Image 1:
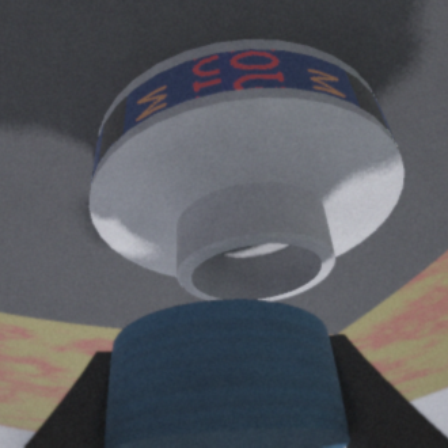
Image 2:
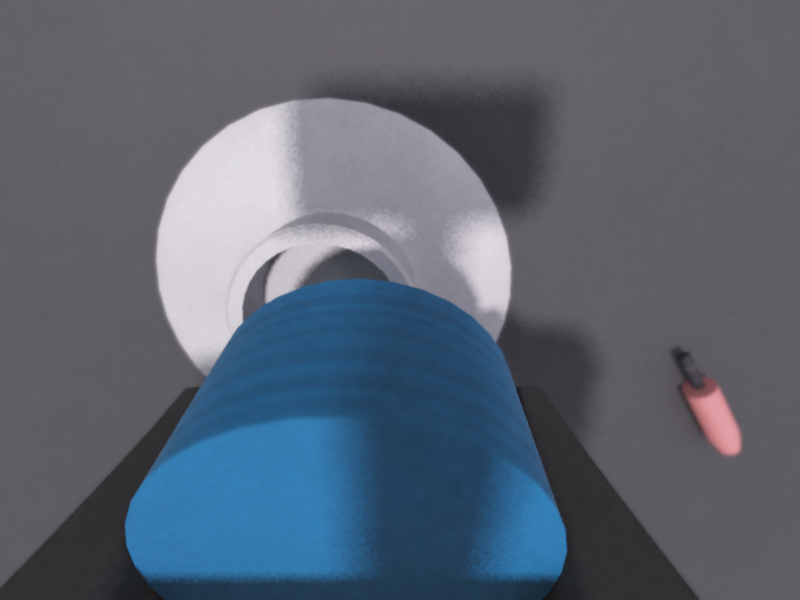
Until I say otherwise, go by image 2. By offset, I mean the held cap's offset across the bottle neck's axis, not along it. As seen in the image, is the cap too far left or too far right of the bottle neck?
Too far right
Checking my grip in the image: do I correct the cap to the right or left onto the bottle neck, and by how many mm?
Left, 11.1 mm
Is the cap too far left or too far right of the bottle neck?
right
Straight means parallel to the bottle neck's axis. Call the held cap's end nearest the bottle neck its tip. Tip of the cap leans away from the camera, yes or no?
No
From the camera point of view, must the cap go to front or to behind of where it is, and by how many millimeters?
To front, 2.7 mm
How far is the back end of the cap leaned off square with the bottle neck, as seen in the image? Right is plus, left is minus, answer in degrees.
2°
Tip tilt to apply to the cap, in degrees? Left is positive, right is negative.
-2°
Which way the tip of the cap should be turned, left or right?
It should be turned to the right.
